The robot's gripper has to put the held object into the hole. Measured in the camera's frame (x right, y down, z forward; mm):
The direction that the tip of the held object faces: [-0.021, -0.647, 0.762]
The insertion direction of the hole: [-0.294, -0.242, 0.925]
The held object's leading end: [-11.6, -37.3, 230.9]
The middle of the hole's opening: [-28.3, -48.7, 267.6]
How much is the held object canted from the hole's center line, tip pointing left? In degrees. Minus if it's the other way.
-14.2
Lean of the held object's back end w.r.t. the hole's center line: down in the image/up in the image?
down
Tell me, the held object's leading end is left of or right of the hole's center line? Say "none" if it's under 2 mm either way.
right
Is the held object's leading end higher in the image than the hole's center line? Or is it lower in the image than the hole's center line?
lower
